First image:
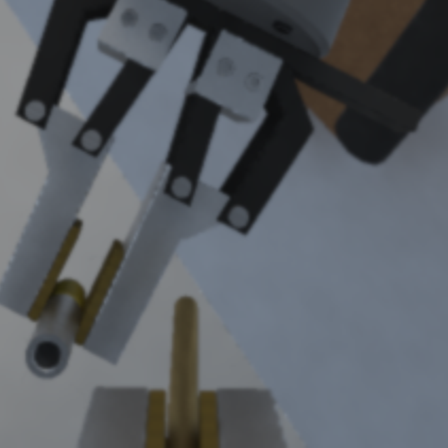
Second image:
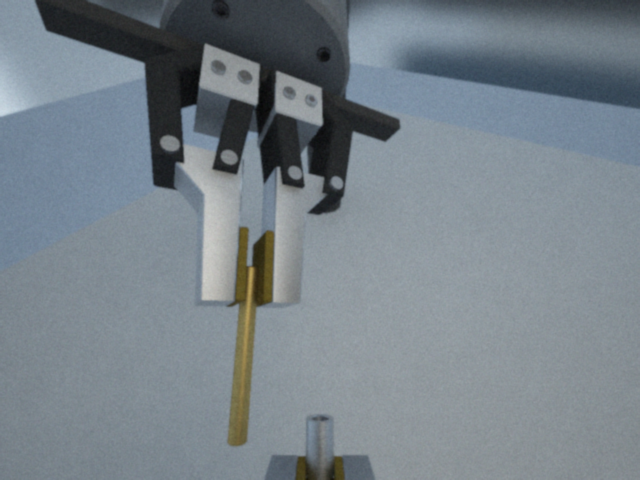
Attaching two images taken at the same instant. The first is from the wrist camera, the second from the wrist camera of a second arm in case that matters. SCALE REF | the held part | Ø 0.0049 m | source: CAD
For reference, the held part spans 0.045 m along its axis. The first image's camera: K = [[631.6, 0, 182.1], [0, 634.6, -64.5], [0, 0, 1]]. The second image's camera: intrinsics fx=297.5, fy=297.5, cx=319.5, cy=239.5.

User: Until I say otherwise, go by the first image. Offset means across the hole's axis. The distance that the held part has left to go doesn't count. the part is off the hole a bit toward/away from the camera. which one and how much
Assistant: toward, 15 mm

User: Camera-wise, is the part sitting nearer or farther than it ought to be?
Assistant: nearer

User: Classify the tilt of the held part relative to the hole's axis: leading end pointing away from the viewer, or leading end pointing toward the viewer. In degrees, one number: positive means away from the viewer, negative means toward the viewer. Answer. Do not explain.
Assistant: 0
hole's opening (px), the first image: (47, 356)
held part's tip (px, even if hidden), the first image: (186, 307)
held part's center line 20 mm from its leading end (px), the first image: (184, 370)
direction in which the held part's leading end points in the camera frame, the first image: [0.02, 0.04, 1.00]
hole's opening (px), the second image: (319, 417)
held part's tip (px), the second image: (237, 443)
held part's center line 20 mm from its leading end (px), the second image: (243, 358)
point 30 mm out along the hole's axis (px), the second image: (319, 321)
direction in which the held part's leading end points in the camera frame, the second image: [-0.01, 0.96, -0.28]
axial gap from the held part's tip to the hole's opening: 0 mm
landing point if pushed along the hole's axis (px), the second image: (237, 444)
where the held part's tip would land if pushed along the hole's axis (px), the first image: (186, 306)
